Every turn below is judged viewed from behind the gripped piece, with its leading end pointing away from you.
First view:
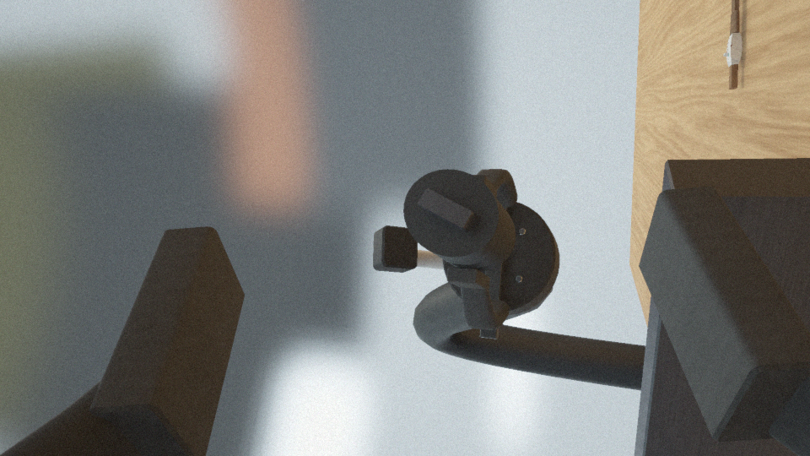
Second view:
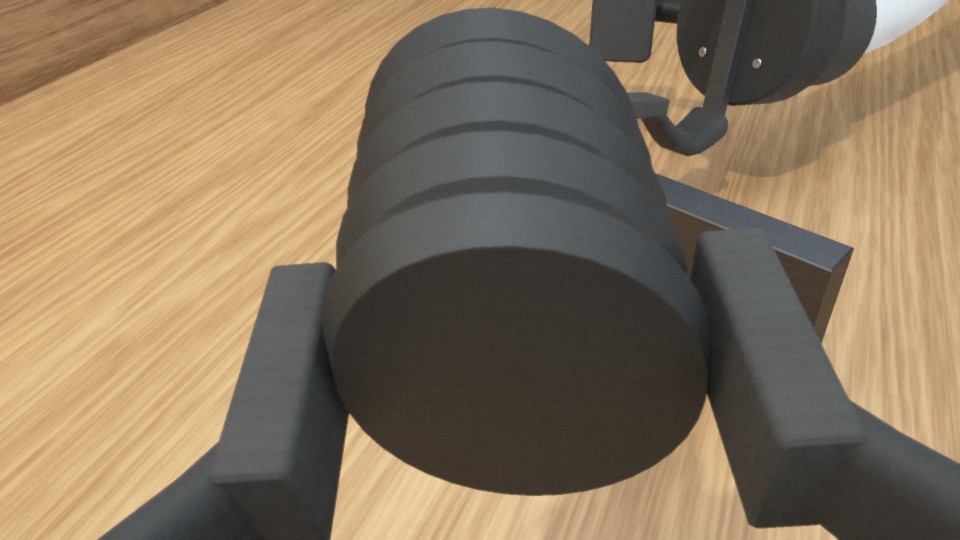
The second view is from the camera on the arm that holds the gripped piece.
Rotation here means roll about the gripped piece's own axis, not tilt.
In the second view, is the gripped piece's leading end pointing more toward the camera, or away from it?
Away
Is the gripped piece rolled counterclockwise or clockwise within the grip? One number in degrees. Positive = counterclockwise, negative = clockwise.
26
